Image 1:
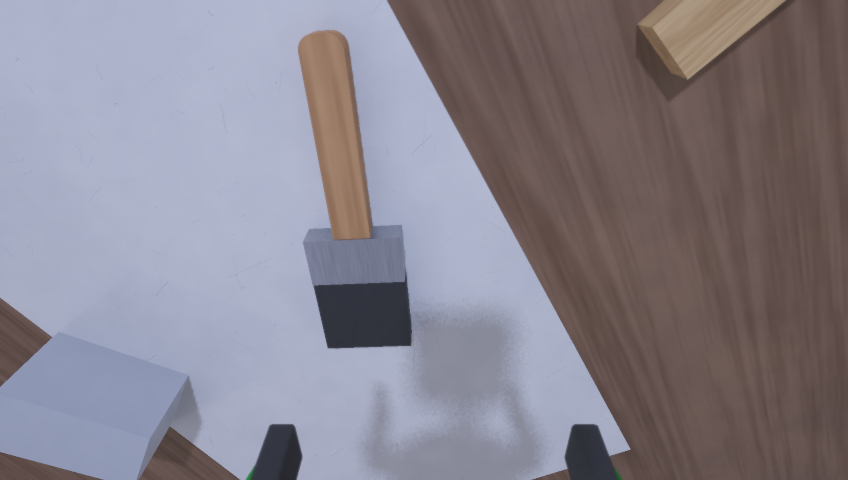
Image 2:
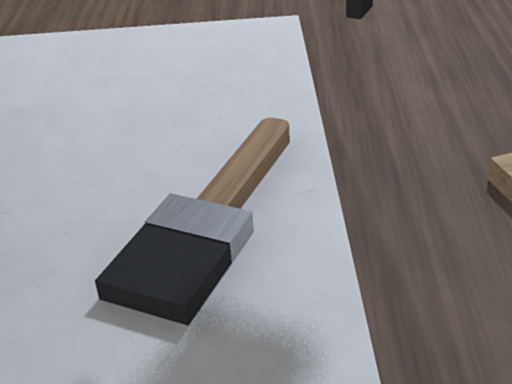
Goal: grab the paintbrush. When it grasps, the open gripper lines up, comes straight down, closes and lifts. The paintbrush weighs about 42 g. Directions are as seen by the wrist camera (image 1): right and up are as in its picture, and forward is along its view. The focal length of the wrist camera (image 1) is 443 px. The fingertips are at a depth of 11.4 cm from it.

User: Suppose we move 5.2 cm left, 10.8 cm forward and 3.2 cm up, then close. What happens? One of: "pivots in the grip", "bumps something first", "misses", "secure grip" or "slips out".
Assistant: misses

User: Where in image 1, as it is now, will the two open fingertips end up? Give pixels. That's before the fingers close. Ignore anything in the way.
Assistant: (256, 280) and (393, 279)

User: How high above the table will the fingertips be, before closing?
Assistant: 1.6 cm
